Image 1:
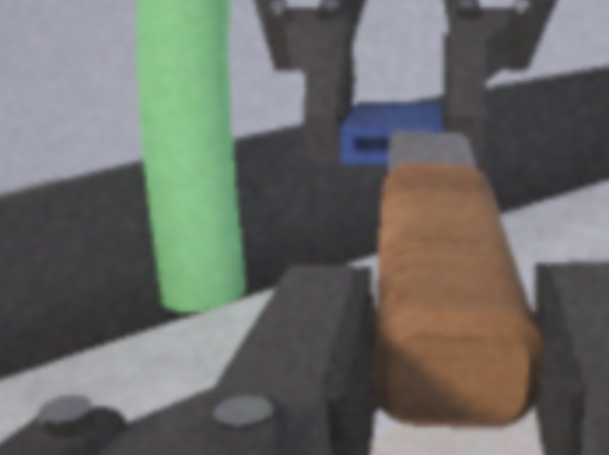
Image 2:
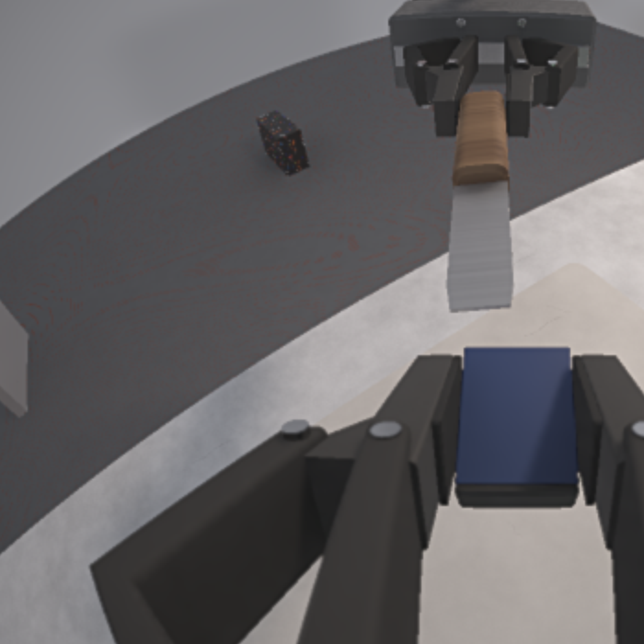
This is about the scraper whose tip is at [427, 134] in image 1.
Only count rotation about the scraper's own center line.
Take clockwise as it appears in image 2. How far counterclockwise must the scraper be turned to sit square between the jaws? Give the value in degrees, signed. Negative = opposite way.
-5
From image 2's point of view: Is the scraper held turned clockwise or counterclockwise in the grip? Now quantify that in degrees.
counterclockwise, 5 deg
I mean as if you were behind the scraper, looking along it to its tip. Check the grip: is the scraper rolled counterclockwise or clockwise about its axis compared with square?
clockwise
